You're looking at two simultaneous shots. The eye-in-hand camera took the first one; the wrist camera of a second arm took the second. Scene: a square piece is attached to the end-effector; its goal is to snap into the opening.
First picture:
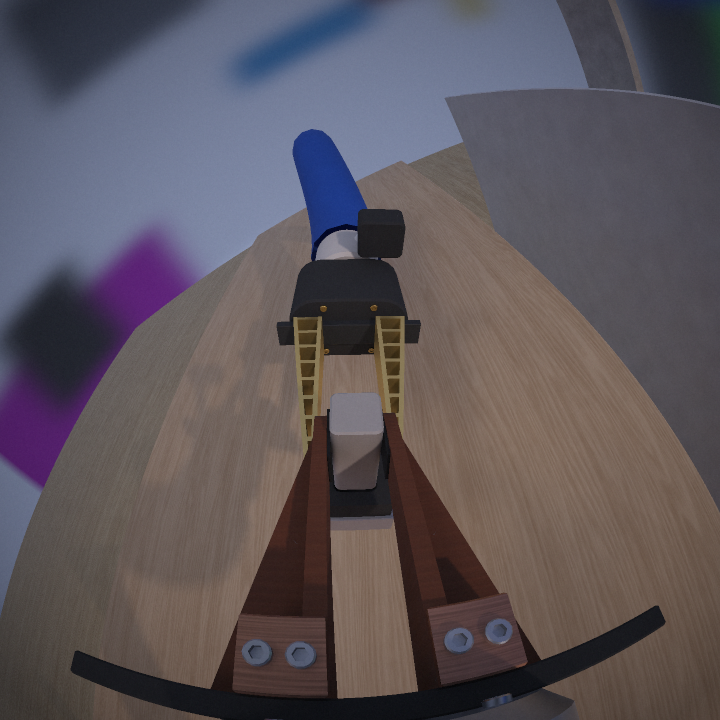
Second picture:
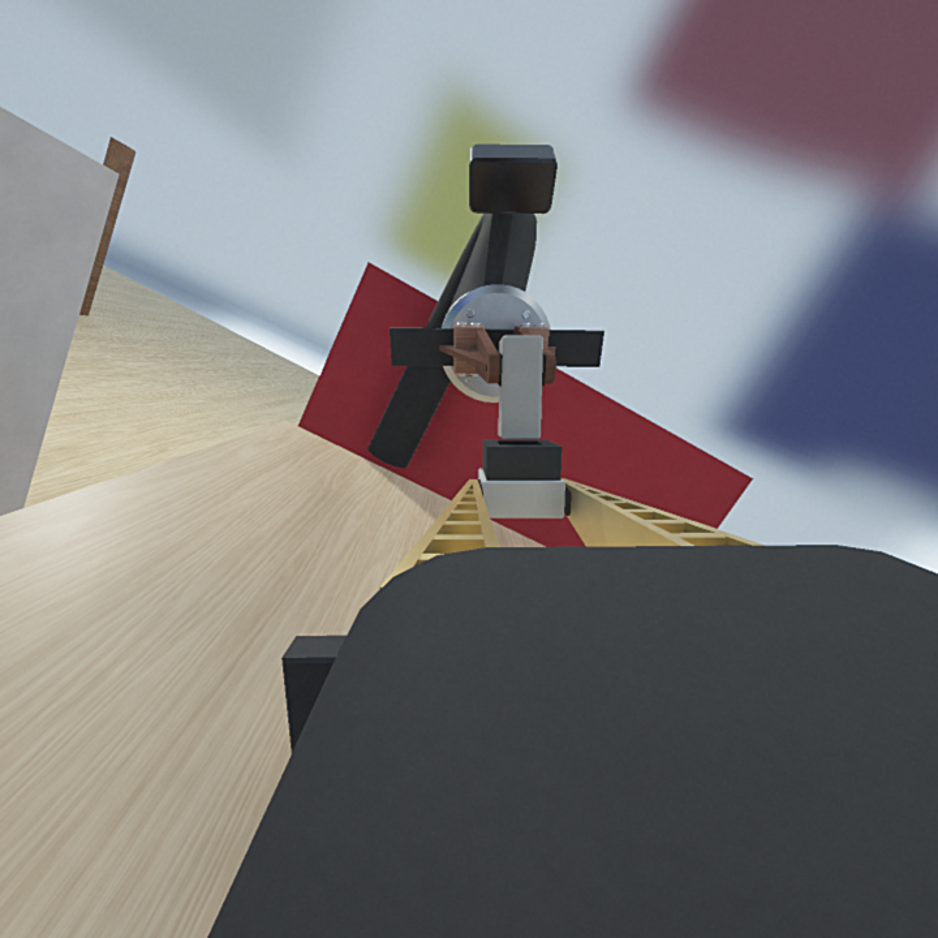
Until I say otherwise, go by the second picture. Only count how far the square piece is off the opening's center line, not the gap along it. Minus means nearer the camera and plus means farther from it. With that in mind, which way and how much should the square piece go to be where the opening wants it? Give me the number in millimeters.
-0.9 mm
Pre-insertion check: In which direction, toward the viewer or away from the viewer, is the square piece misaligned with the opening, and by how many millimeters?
Away from the viewer, 0.9 mm
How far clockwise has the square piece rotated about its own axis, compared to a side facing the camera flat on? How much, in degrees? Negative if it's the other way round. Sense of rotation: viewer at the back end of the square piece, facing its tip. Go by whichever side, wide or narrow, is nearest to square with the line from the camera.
-8
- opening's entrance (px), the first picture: (354, 472)
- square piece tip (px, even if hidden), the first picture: (354, 472)
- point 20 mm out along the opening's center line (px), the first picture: (355, 448)
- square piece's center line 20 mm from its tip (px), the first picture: (355, 446)
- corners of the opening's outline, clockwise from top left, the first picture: (334, 455), (373, 454), (376, 490), (334, 491)
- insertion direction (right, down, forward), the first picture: [-0.02, 0.71, 0.71]
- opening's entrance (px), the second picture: (519, 442)
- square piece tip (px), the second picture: (518, 437)
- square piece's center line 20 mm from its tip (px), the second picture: (519, 390)
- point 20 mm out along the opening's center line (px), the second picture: (519, 395)
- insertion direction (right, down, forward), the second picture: [0.00, 0.99, 0.17]
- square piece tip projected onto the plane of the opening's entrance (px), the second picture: (518, 442)
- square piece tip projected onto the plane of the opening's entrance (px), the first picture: (354, 474)
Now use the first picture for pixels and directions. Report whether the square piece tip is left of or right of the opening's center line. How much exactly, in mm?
right, 0.1 mm
